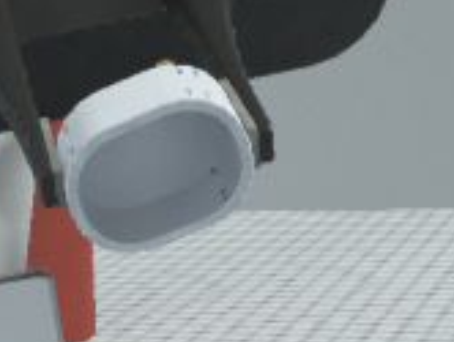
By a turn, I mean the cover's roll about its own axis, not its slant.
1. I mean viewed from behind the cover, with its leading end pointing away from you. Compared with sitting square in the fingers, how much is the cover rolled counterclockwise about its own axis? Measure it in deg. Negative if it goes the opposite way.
-12
